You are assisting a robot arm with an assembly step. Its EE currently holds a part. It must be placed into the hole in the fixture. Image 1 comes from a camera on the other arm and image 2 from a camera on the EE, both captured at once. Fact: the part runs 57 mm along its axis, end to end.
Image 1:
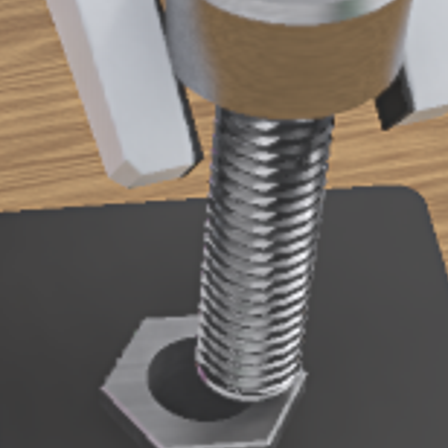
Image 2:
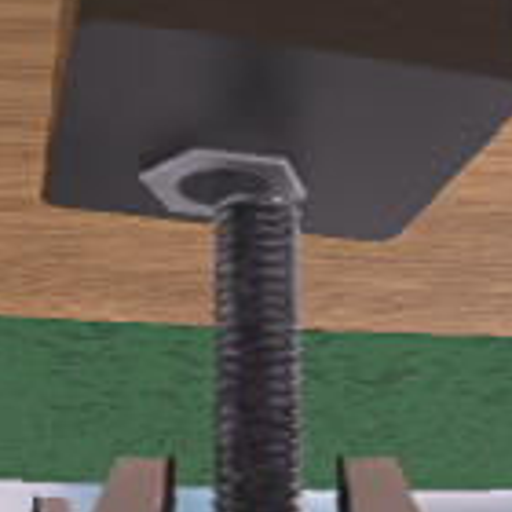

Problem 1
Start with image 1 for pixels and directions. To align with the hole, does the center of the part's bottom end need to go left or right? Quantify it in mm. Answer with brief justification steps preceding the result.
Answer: Tip at [247, 365], hole at [204, 378]
Gap along the axis ≈ 2.2 mm
Pushed straight in, it lands at [246, 378]
Its miss has a component of 41.9 px right
Scale that way ≈ 8.91 px/mm
Offset = 41.9 / 8.91 = 4.7 mm
So: left, 4.7 mm

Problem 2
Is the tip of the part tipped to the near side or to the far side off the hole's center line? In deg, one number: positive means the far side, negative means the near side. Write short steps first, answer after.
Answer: Tip at [247, 365]
30 mm back along its center line: [269, 161]
If it were straight, that would be at [266, 165]
The difference has a component of 4.5 px to the far side
At about 6.68 px/mm, that's 4.5 / 6.68 = 0.7 mm
Its tail end leans asin(0.7 / 30) = 1° that way, so its tip points to the near side
So: -1

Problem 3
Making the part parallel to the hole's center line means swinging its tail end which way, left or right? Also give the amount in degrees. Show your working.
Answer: Tip at [247, 365]
30 mm back along its center line: [269, 161]
If it were straight, that would be at [266, 165]
The difference has a component of 2.9 px right
At about 10.01 px/mm, that's 2.9 / 10.01 = 0.3 mm
Its tail end leans asin(0.3 / 30) = 1° that way, so its tip points left
So: left, 1 deg
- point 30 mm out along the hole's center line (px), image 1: [218, 181]
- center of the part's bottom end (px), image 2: [256, 208]
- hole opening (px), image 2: [223, 188]
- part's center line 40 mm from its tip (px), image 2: [256, 499]
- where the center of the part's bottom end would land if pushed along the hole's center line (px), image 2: [256, 194]

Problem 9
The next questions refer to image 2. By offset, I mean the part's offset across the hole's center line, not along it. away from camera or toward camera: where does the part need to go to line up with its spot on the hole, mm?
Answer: toward camera, 1.5 mm

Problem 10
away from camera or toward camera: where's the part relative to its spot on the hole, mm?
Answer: away from camera, 1.5 mm

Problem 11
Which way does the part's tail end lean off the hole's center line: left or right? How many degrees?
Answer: right, 1 deg

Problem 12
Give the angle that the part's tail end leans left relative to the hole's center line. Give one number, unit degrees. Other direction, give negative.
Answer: -1
